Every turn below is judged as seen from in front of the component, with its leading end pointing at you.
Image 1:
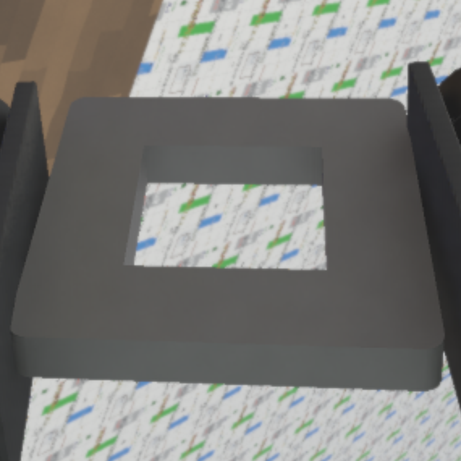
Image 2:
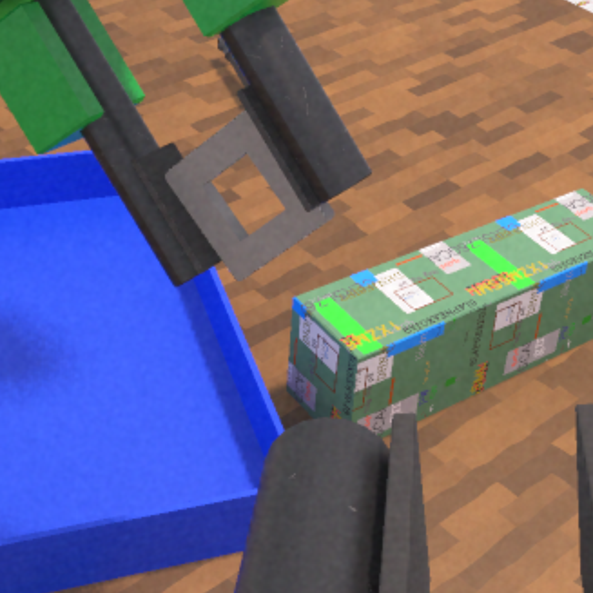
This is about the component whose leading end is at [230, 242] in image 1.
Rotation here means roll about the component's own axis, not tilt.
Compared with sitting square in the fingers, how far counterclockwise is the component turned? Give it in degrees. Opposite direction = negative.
4
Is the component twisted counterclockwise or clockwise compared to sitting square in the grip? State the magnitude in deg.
counterclockwise, 4°
